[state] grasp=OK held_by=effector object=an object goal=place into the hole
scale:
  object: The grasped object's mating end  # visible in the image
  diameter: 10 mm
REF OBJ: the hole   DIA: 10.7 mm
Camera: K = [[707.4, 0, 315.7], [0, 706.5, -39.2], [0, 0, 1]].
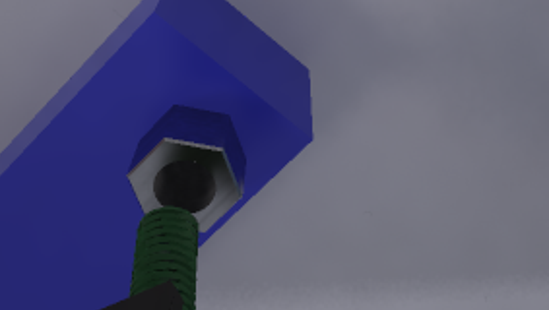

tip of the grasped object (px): (168, 226)
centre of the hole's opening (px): (184, 187)
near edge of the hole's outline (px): (191, 161)
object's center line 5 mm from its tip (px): (166, 251)
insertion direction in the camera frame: [-0.03, -0.31, 0.95]
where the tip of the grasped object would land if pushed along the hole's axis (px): (173, 206)
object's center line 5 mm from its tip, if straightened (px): (163, 247)
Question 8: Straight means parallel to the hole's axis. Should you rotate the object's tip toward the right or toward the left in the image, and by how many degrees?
Toward the right, 7°
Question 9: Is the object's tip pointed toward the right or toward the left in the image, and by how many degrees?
Toward the left, 7°
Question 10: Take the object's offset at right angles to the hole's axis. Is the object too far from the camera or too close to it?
Too far from the camera, by 4.1 mm.
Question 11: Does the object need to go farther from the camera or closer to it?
Closer to the camera, by 4.1 mm.
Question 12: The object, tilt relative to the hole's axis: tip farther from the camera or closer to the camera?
closer
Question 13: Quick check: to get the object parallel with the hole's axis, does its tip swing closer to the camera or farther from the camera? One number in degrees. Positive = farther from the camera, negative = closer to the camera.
9
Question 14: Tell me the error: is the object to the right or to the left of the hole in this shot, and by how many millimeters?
To the left, 1.1 millimeters
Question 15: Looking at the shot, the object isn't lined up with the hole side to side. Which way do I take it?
Right
